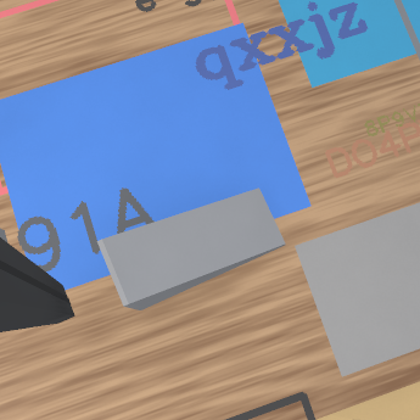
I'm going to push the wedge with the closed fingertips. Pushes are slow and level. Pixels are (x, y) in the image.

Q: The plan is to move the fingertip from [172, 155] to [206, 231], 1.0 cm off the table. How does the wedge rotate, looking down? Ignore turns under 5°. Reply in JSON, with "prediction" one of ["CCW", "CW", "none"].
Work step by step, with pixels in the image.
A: In the image, it goes mostly down.
The center of mass is at [178, 254].
The push's line passes right of the center of mass.
Pushing down, right of the center of mass, turns it clockwise.
Answer: {"prediction": "CW"}
